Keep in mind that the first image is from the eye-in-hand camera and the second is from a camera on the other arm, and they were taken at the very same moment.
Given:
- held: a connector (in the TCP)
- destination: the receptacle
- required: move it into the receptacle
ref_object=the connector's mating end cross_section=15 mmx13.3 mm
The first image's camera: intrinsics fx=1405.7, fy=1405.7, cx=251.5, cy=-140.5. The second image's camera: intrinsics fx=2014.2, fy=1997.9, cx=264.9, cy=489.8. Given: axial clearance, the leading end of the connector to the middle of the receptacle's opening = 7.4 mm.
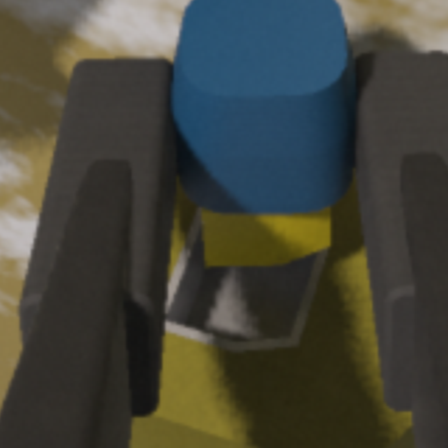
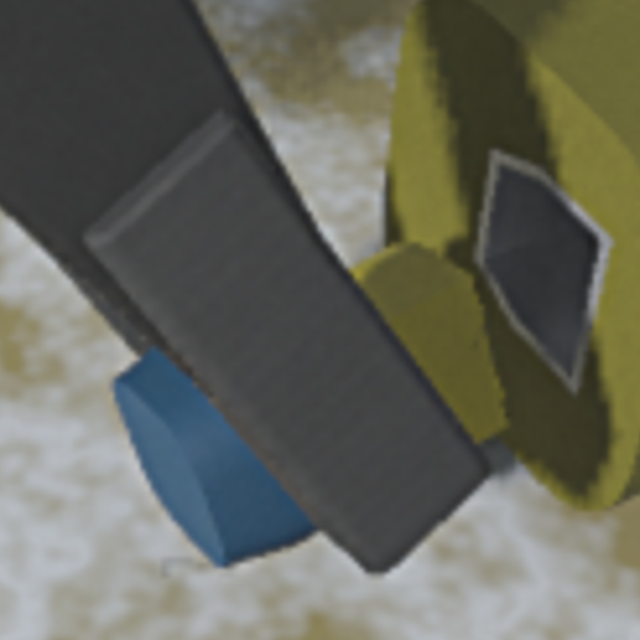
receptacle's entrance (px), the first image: (246, 274)
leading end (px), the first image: (267, 208)
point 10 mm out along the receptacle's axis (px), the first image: (241, 232)
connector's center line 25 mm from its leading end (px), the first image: (263, 52)
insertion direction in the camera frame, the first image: [0.05, 0.66, 0.75]
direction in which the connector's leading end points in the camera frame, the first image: [0.02, 0.77, 0.64]
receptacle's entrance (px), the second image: (537, 261)
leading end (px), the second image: (449, 322)
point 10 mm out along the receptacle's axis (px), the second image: (436, 299)
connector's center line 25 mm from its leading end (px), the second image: (192, 460)
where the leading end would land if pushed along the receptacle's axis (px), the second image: (521, 294)
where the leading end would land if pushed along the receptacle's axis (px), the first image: (269, 239)
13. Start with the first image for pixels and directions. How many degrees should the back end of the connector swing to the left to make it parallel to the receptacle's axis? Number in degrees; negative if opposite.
2
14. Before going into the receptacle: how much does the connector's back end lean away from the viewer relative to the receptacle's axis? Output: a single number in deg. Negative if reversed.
9
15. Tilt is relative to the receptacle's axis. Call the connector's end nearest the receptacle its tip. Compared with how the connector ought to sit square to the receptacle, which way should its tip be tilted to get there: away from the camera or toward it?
Away from the camera
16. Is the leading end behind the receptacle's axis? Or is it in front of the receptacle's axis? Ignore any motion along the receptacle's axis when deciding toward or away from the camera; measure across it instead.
behind
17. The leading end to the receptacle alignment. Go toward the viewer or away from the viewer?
toward
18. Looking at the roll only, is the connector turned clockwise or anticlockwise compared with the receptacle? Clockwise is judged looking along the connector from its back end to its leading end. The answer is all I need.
anticlockwise
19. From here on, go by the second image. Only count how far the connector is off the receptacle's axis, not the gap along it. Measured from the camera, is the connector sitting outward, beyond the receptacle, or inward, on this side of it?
Outward
